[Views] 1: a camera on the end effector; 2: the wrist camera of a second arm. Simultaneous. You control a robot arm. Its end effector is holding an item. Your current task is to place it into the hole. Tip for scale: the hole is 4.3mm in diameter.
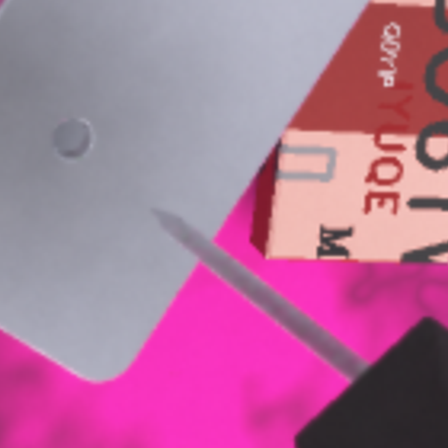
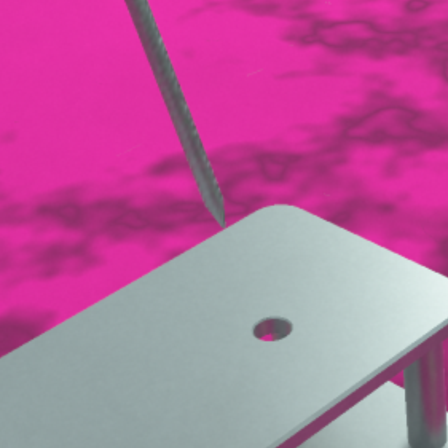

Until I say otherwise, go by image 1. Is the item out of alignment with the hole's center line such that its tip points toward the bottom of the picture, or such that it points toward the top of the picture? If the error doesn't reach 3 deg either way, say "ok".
up
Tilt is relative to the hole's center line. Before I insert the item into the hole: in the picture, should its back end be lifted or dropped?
Lifted
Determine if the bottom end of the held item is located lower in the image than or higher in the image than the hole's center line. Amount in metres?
lower, 0.0035 m
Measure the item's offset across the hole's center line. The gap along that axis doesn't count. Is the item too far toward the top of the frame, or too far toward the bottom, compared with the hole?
Too far toward the bottom
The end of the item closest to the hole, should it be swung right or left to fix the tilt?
It should be swung right.
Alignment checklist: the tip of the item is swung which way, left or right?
left
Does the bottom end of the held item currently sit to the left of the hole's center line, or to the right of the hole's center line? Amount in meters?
right, 0.0049 m
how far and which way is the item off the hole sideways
4.9 mm right
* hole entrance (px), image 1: [72, 139]
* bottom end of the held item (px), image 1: [153, 209]
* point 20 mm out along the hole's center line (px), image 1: [135, 215]
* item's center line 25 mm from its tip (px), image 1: [313, 336]
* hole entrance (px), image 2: [272, 328]
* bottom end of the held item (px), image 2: [224, 227]
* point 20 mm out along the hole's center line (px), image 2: [252, 177]
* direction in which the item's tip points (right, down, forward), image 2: [0.24, 0.83, 0.51]
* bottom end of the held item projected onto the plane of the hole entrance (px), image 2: [236, 309]
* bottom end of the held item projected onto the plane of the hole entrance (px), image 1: [116, 168]
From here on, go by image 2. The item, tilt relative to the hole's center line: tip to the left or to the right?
right
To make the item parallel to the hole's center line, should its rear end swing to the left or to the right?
right
